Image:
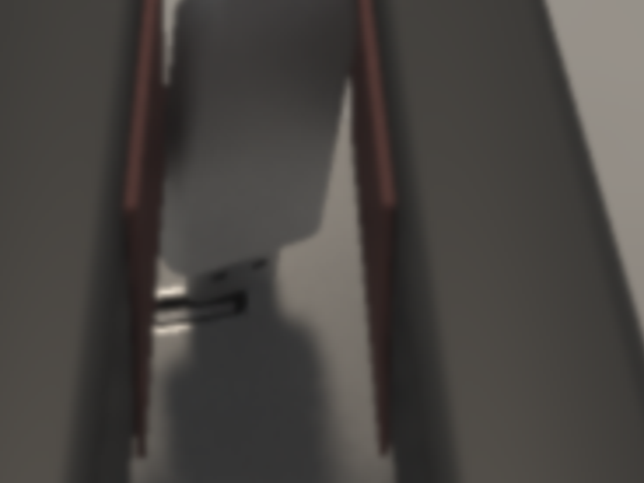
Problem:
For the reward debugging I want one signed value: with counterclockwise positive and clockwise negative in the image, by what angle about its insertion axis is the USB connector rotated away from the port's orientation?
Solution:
11°
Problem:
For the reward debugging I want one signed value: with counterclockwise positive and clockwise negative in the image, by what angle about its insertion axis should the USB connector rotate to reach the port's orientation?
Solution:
-11°
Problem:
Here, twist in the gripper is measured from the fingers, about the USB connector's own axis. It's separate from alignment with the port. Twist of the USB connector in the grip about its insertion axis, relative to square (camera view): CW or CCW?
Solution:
CCW
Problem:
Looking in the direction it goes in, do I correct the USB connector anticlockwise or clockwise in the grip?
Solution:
clockwise
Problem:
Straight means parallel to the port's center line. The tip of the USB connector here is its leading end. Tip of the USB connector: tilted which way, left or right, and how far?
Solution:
3° to the left
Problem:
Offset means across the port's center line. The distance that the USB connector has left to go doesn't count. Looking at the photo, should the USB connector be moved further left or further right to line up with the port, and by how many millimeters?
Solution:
Further left, 2.9 mm
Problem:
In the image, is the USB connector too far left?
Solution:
No
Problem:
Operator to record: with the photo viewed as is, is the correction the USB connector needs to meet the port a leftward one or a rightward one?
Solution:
Leftward
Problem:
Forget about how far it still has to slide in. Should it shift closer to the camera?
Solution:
Yes
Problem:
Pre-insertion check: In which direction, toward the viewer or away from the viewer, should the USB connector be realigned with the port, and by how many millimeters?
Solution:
Toward the viewer, 2.4 mm
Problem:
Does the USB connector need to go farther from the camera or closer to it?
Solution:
Closer to the camera, by 2.4 mm.
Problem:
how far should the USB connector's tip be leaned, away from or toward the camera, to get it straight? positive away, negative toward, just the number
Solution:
-2°
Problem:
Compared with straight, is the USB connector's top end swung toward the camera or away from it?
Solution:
The top end is swung toward the camera.
